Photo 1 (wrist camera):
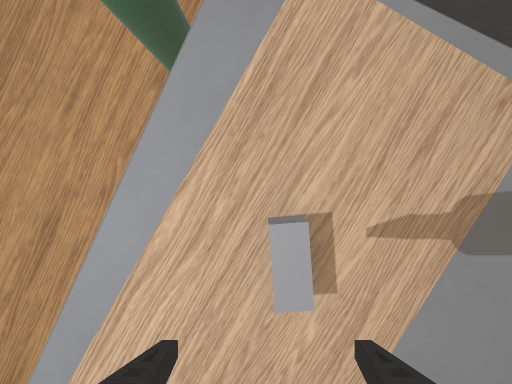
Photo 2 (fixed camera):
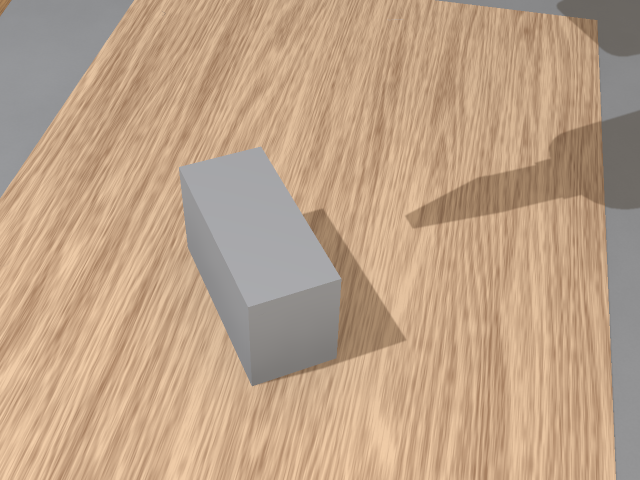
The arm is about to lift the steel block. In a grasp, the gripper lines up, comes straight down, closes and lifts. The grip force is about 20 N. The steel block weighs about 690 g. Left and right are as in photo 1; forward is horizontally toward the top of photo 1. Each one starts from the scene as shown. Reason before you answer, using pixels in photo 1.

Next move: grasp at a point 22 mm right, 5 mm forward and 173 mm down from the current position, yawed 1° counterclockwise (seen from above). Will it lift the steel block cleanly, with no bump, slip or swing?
Open fingertips: (252, 241) and (328, 239)
Their height above the table: 16 mm
Way in: clear.
The fingers overlap it by 24 mm from their tips.
Width at the pads: 30 mm
Once gripped, the pads press on it head-on.
Weight: about 690 g
Center of mass: (289, 261), 17 mm horizontally from the middle of where it's gripped
The pads can hold that.
Answer: Yes

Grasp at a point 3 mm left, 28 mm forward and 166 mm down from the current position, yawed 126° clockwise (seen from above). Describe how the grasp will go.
Open fingertips: (238, 244) and (283, 182)
Their height above the table: 24 mm
Way in: clear.
Between the pads: nothing. They close 5 mm to the side of it.
Answer: The fingers miss it, and close on air.

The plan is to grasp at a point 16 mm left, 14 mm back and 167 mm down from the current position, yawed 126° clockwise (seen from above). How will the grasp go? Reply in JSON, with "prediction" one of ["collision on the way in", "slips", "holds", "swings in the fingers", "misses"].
Open fingertips: (223, 294) and (267, 232)
Their height above the table: 23 mm
Way in: a finger hits the steel block at (269, 236).
Answer: {"prediction": "collision on the way in"}

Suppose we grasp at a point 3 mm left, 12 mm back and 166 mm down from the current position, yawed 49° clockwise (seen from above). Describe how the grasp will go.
Open fingertips: (235, 233) and (286, 290)
Their height above the table: 23 mm
Way in: a finger hits the steel block at (291, 296).
Answer: A finger hits the steel block on the way in.

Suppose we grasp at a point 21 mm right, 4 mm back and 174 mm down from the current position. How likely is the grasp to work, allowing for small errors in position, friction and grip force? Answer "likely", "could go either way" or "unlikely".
Open fingertips: (251, 250) and (327, 250)
Their height above the table: 15 mm
Way in: clear.
The fingers overlap it by 25 mm from their tips.
Width at the pads: 30 mm
Once gripped, the pads press on it head-on.
Weight: about 690 g
Center of mass: (289, 261), 8 mm horizontally from the middle of where it's gripped
The pads can hold that.
Answer: likely
